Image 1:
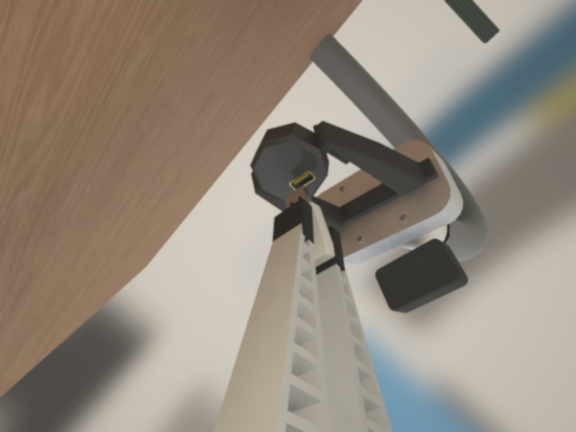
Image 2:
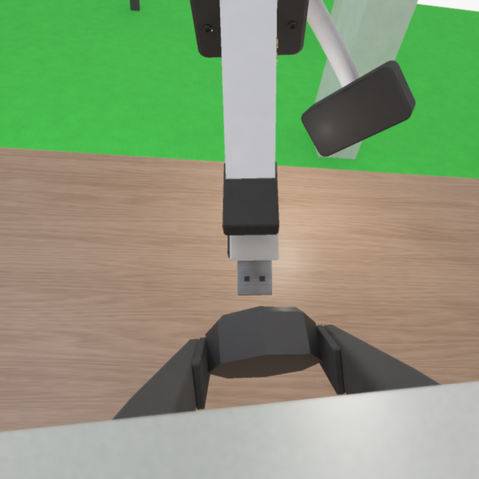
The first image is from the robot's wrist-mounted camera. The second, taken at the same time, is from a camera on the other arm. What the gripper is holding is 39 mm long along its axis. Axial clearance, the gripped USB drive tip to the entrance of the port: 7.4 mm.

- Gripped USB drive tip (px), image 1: [295, 193]
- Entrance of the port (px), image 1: [302, 181]
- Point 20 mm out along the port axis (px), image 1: [297, 204]
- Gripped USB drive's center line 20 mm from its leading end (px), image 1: [306, 226]
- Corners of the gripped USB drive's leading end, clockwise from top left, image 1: [283, 198], [302, 185], [307, 188], [289, 201]
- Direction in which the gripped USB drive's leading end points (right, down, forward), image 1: [-0.23, -0.80, 0.55]
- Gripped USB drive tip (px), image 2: [254, 294]
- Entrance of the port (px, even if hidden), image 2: [267, 314]
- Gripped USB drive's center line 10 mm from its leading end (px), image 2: [254, 266]
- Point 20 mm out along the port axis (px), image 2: [260, 261]
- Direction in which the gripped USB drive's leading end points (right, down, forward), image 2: [0.01, 1.00, -0.04]
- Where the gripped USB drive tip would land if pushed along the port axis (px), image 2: [257, 314]
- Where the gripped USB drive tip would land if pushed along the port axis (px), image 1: [297, 185]

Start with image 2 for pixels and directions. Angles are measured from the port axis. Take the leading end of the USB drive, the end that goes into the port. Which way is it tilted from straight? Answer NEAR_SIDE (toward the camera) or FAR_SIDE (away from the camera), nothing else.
FAR_SIDE

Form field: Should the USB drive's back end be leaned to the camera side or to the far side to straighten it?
The back end should be leaned 26° to the far side.

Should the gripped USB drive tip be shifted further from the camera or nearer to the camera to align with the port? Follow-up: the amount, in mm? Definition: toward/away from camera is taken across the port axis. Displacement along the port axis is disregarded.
Further, 0.6 mm

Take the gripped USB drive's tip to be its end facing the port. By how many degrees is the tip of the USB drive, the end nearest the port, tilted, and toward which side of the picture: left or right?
6° to the left

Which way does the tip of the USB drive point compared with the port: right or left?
Left

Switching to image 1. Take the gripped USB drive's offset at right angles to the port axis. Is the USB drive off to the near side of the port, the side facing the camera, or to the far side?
far

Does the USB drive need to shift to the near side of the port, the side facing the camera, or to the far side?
near
